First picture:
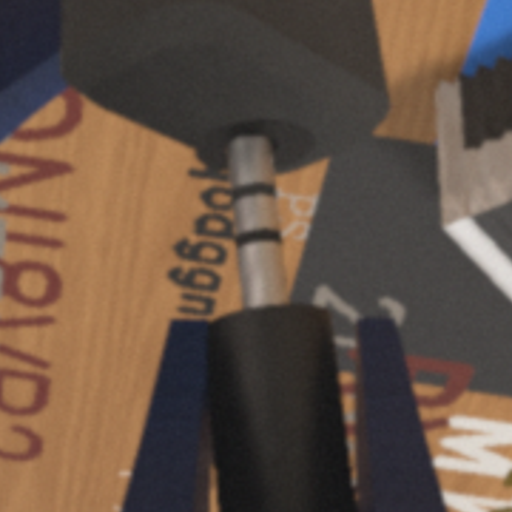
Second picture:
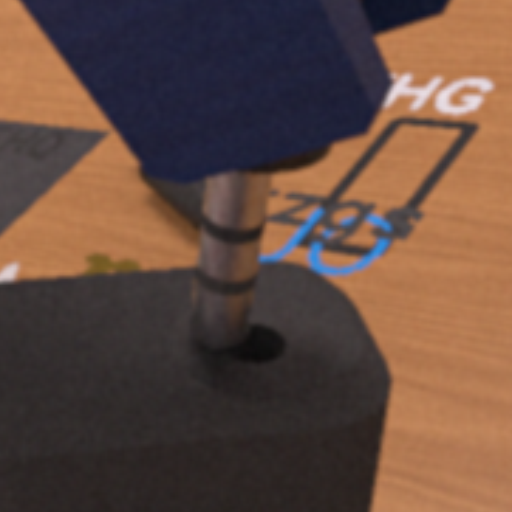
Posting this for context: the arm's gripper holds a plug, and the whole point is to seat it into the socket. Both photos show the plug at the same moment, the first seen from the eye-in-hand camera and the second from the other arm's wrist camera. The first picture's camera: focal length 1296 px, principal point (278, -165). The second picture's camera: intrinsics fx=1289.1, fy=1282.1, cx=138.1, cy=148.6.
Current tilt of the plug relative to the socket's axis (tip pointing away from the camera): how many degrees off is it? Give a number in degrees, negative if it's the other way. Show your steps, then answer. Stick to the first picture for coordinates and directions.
Tip at (247, 138)
20 mm back along its center line: (276, 411)
If it were straight, that would be at (273, 408)
The difference has a component of 4.2 px further from the camera
At about 3.86 px/mm, that's 4.2 / 3.86 = 1.1 mm
Its back end leans asin(1.1 / 20) = 3° that way, so its tip points nearer to the camera
=> -3
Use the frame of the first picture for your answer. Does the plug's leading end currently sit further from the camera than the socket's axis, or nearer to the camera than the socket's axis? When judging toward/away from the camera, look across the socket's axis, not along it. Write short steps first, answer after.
The first picture: tip at (247, 138), socket at (254, 147)
The second picture: tip at (217, 334), socket at (253, 343)
Let g be the gap along the axis, d the offset away from the first picture's camera, and s the offset to the right in the first picture
s ≈ -0.5 mm
In the first picture it looks -0.7 mm out along the axis: 0.91 g + 0.42 d = -0.7
In the second picture it looks -2.2 mm across the axis (right is positive): 0.95 d + 0.3 s = -2.2
Solving: g = 0.2 mm, d = -2.2 mm
=> Nearer
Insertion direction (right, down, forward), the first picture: [-0.10, -0.78, 0.61]
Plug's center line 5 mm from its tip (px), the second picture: (227, 265)
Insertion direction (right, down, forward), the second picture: [-0.03, 0.87, 0.49]
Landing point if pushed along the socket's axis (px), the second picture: (216, 337)
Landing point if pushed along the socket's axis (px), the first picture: (247, 136)
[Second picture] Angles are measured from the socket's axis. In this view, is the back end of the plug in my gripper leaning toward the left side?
No
